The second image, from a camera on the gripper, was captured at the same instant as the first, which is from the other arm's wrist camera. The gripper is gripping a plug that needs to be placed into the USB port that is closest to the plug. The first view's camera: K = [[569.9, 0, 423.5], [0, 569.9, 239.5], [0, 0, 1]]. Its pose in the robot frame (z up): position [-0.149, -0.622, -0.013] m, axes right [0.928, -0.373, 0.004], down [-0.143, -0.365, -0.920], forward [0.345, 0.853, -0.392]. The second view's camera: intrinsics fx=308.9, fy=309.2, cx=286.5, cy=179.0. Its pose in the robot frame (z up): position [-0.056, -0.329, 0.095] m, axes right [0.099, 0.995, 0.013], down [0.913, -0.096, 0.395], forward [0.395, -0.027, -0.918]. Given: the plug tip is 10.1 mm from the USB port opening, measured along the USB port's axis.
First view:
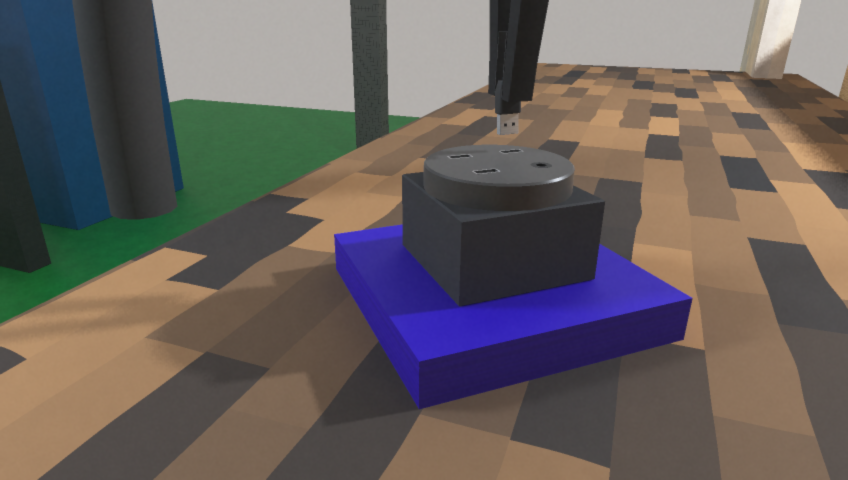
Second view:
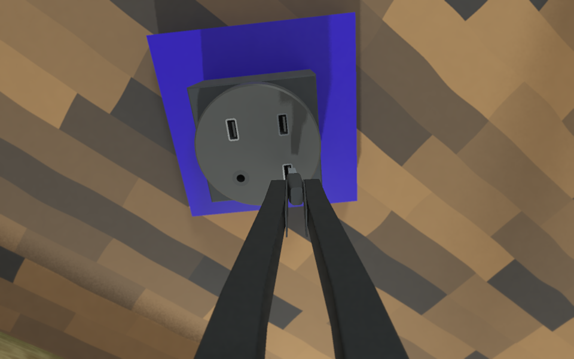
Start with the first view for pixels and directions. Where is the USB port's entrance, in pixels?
(511, 151)

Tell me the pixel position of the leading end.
(507, 133)

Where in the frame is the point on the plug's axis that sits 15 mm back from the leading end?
(507, 107)

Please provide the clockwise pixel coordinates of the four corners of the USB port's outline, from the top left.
(500, 151), (518, 149), (522, 151), (504, 153)

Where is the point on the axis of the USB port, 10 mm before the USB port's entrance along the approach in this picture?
(512, 134)

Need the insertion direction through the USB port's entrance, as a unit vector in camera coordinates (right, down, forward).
[0.00, 0.92, 0.39]

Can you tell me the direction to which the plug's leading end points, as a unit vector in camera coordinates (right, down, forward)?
[0.04, 0.94, 0.35]

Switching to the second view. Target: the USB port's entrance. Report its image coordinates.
(288, 173)

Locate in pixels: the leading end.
(292, 176)

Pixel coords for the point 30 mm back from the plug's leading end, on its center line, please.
(296, 196)

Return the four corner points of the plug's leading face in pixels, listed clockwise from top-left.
(288, 168), (295, 167), (295, 185), (288, 185)

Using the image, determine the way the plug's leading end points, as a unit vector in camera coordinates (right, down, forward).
[-0.07, -0.37, 0.93]

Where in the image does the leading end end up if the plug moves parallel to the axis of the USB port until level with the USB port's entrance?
(291, 170)

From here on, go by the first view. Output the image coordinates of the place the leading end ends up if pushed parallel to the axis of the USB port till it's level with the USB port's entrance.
(506, 150)

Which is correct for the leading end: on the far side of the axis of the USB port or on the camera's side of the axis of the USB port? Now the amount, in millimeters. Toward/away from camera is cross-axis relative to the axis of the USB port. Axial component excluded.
far side, 1.2 mm

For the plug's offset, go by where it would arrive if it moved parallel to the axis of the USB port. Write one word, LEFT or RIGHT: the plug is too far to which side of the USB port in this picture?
LEFT

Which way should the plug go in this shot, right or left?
It should go right.

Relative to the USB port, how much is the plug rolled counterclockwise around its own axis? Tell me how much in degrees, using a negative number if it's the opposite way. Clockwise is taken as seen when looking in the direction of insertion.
-3.7

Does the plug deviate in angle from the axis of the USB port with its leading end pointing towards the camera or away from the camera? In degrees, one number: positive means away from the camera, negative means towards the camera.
-2.4
